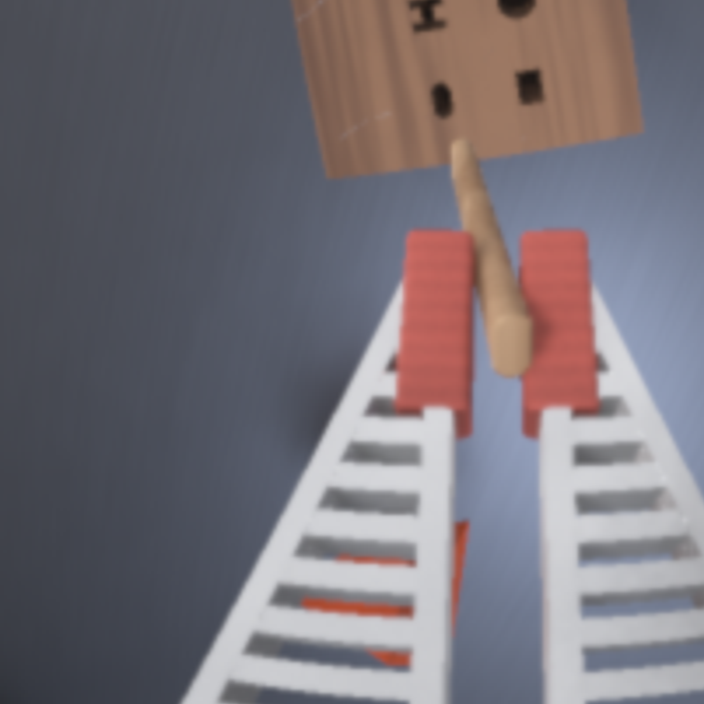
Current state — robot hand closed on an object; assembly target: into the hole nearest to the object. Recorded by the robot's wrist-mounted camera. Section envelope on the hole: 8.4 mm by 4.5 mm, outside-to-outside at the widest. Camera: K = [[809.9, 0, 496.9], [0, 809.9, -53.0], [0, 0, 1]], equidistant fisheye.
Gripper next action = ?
Tilt the object's rear end 7 deg left, pivoting on its leading end. Turn it 9 deg counterclockwise, as seen from its rear end. Shift the object 6 mm left and 2 mm up in the image. Then slide it straight in.
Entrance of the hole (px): (442, 100)
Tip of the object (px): (462, 159)
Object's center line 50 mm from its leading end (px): (493, 277)
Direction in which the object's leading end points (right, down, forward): [-0.12, -0.04, 0.99]
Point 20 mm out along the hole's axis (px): (435, 124)
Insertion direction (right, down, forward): [0.00, -0.05, 1.00]
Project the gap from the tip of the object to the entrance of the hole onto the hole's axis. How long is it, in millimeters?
Unclear from nearly end-on: probably 28 to 48 mm. A look from the side would help.
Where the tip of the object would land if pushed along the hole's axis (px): (469, 110)
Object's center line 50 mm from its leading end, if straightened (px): (445, 282)
